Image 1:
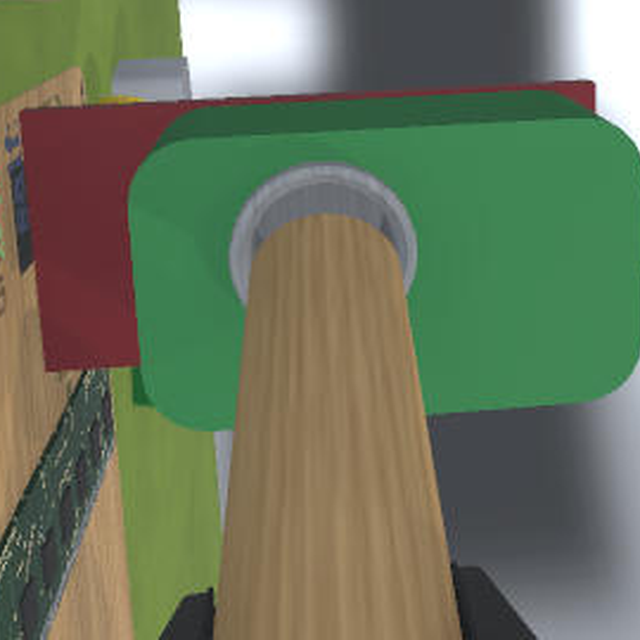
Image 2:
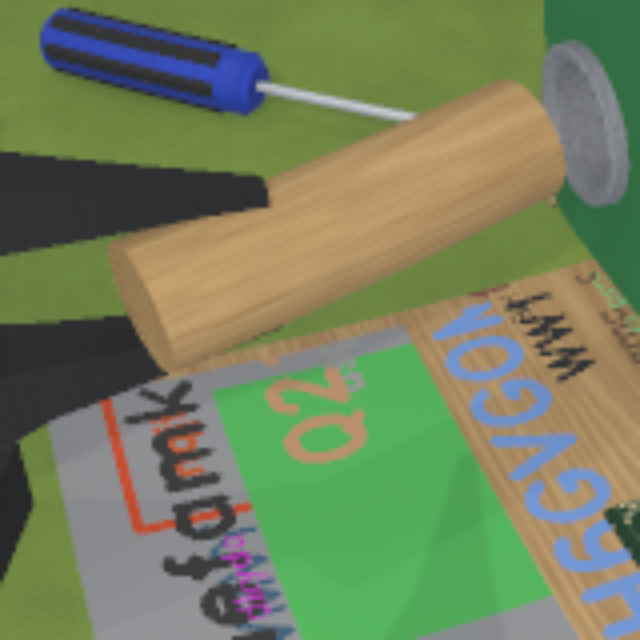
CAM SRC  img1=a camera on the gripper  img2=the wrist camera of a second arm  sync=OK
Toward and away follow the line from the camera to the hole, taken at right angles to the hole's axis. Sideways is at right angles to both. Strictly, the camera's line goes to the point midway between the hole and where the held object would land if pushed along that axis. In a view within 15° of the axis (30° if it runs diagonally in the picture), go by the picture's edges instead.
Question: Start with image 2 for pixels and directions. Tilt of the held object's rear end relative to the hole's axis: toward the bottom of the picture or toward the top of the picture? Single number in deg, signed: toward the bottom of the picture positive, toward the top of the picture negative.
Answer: 10
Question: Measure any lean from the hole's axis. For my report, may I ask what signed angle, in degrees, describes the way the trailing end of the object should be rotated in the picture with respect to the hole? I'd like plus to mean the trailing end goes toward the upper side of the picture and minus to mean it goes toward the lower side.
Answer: +10°
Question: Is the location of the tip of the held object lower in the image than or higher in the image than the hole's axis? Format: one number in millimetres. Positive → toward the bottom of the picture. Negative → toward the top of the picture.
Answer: -0.3
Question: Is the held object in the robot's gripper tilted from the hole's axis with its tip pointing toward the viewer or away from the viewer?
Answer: away
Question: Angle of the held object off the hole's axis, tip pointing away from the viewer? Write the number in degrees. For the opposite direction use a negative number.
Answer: 11
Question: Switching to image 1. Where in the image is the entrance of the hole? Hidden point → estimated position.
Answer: (323,257)
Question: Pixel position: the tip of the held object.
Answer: (325,278)
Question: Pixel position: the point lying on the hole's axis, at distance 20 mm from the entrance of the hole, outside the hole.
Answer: (327,302)
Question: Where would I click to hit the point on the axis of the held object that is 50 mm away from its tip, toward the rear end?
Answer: (334,536)
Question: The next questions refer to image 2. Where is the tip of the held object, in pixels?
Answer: (524,138)
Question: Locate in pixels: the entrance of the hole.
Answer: (574,126)
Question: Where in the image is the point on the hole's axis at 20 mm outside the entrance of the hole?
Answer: (483,149)
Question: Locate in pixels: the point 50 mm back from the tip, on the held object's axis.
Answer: (312,235)
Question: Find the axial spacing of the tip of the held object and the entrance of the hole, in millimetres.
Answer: 10.9 mm
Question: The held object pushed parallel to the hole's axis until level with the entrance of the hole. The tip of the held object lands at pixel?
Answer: (573,125)
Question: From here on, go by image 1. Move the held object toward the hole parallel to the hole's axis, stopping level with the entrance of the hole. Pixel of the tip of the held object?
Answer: (323,255)
